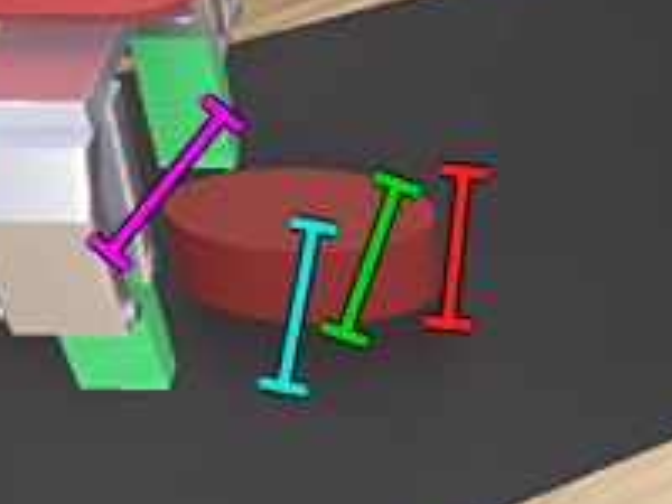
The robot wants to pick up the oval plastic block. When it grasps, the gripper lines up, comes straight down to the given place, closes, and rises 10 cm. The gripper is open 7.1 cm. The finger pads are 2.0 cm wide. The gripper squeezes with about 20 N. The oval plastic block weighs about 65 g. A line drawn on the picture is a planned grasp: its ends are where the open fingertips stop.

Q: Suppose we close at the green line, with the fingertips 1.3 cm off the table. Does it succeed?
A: Yes.
